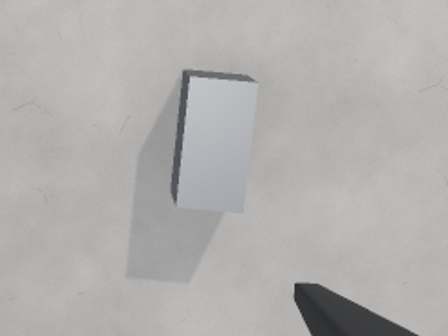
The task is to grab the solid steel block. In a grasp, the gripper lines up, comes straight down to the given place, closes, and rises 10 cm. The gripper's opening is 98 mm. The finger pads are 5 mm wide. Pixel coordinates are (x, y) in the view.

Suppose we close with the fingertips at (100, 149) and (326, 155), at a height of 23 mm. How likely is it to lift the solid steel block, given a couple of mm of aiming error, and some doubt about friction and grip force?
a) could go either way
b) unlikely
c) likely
a
